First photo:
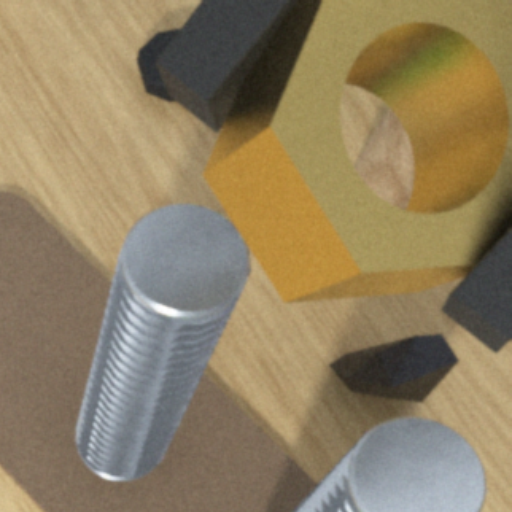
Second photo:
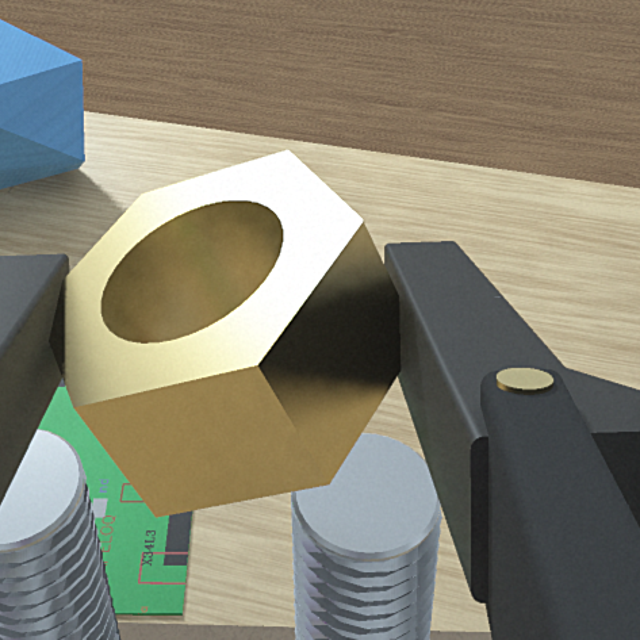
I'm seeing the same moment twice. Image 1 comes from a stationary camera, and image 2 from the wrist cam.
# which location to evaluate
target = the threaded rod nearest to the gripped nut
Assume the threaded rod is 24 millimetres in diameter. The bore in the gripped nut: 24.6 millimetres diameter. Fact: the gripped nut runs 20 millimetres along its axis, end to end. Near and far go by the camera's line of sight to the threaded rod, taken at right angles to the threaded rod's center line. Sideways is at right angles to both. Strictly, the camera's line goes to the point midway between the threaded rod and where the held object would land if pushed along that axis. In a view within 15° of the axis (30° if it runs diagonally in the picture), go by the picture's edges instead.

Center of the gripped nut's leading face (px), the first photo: [340, 167]
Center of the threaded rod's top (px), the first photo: [186, 257]
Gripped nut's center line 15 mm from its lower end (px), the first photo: [401, 132]
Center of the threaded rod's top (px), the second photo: [365, 489]
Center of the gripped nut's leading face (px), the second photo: [258, 378]
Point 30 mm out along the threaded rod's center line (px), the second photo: [369, 354]
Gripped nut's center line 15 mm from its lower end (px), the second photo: [209, 298]
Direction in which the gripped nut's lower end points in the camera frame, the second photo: [0.40, 0.77, 0.49]
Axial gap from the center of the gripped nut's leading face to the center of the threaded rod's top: 34 mm
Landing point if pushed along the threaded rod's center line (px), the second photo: [268, 534]
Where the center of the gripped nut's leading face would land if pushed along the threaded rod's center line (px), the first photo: [277, 285]
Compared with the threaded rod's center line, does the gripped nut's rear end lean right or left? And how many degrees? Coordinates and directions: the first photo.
19 deg right
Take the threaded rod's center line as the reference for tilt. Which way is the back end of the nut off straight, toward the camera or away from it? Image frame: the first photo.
Toward the camera, by 11°.
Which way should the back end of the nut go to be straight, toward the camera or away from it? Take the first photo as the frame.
Away from the camera, by 11°.
